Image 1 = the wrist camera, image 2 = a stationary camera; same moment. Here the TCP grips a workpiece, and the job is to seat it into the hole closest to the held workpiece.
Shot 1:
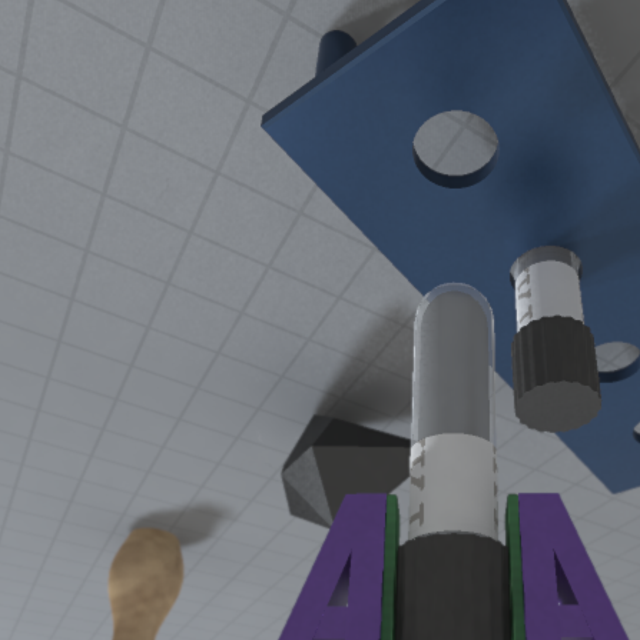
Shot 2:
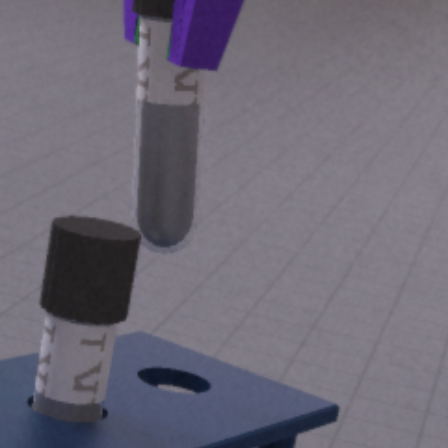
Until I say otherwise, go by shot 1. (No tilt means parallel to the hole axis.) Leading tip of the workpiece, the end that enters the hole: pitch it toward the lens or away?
Away

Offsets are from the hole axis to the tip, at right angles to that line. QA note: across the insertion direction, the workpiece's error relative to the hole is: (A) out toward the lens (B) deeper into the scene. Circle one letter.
B

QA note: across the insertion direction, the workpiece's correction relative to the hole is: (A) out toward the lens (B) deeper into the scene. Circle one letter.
A

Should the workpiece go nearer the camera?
Yes
